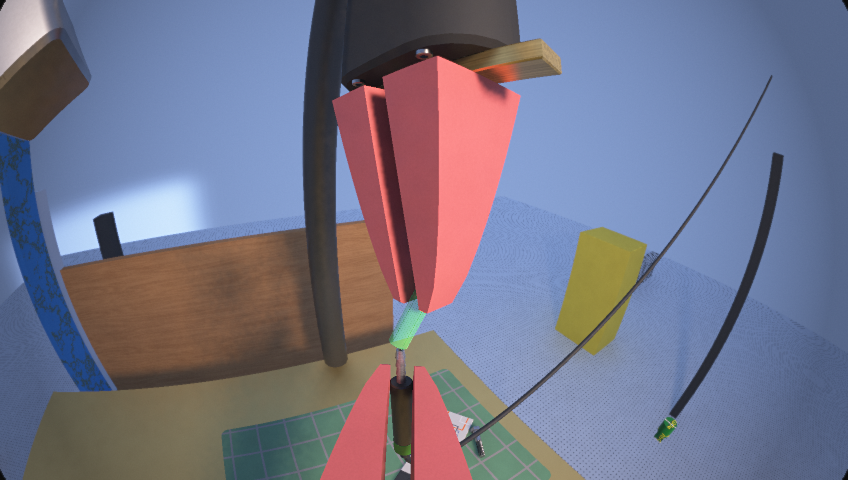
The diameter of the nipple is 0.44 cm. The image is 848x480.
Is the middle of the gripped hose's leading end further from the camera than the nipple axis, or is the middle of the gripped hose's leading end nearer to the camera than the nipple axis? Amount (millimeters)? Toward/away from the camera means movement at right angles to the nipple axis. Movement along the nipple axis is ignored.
0.7 mm nearer

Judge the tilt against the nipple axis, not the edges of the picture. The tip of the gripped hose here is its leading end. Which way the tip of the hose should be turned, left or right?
It should be turned to the right.

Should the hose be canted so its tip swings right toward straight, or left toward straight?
Right
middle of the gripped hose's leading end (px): [397, 343]
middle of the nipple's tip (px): [400, 349]
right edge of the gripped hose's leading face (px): [406, 347]
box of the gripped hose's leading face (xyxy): [388, 338, 406, 349]
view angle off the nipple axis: 58.0°
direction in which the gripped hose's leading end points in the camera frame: [-0.45, 0.89, 0.08]
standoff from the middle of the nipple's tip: 3.1 mm
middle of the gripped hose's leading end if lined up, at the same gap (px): [400, 343]
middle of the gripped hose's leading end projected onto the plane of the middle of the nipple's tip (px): [398, 350]
